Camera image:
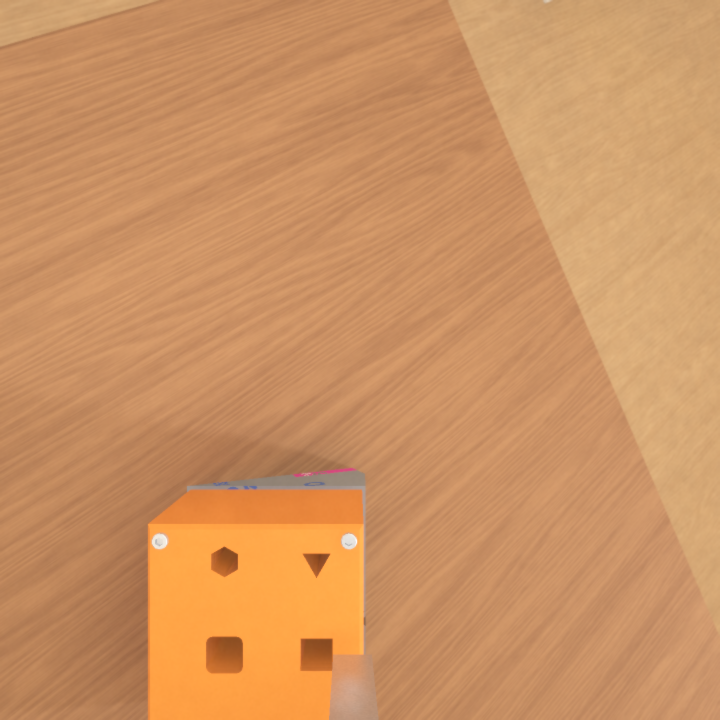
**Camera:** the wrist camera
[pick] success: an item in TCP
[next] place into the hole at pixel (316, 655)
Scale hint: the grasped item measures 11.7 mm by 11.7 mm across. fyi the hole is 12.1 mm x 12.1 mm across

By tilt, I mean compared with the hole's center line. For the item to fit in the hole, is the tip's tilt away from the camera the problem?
Yes

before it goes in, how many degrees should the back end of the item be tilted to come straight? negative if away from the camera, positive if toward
-8.2°

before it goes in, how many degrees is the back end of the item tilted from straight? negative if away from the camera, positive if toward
+8.2°

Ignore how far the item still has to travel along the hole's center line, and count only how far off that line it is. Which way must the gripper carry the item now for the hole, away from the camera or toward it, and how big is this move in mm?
Away from the camera, 16.4 mm.

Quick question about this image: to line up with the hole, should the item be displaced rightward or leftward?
It should be displaced leftward.

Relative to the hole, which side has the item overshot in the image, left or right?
Right
